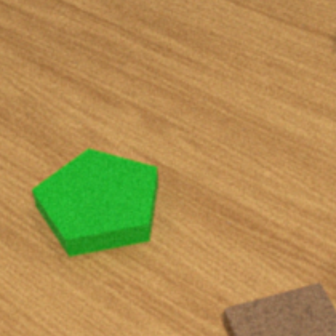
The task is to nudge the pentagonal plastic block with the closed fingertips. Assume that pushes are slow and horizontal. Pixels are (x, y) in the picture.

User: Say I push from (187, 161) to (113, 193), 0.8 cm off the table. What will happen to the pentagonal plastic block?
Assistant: It slides along with almost no turn.
